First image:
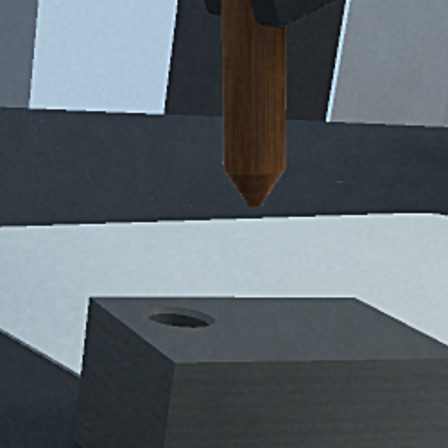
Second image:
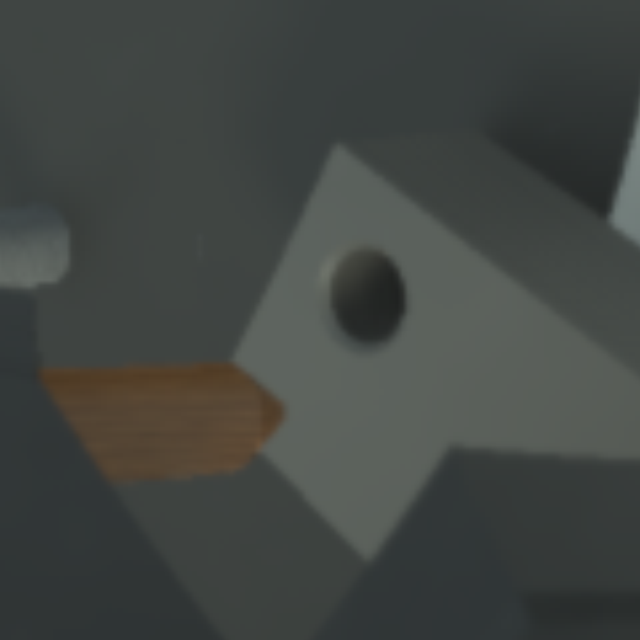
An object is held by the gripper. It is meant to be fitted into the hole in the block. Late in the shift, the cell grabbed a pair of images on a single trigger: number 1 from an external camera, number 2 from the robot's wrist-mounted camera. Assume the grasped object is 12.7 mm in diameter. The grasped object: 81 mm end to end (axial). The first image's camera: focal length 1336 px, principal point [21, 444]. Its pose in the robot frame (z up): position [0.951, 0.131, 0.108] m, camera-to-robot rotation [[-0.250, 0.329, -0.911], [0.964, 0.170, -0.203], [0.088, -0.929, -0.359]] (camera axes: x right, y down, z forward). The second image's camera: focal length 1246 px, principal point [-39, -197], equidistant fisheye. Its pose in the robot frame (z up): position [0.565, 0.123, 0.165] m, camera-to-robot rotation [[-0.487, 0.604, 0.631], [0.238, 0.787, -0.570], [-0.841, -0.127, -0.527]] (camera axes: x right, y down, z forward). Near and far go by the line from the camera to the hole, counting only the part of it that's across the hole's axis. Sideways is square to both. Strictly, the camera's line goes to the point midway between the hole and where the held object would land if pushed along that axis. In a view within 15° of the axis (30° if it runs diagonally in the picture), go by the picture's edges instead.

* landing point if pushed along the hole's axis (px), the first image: [237, 321]
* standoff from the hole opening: 25.2 mm
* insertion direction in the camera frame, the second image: [0.84, 0.13, 0.53]
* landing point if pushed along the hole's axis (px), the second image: [410, 372]
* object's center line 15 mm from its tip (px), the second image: [172, 421]
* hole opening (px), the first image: [178, 316]
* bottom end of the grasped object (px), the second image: [278, 412]
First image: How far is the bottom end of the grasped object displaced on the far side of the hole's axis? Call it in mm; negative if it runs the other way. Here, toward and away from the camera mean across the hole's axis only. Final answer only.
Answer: 2.4
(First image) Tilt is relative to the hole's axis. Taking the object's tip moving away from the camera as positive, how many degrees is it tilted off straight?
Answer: 3°
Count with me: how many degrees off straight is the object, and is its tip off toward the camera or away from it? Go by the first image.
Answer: 3 degrees, away from the camera.
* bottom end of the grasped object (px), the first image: [254, 205]
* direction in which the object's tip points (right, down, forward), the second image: [0.90, 0.20, 0.39]
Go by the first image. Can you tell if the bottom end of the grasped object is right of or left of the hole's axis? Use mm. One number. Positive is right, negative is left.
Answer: 12.5
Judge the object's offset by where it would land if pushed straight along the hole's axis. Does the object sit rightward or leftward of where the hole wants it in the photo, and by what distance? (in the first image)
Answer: Rightward, 12.5 mm
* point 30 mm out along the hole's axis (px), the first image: [197, 176]
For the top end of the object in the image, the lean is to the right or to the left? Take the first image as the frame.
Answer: left
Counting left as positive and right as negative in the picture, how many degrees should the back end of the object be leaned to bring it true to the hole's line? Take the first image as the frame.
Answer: -9°
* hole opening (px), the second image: [360, 297]
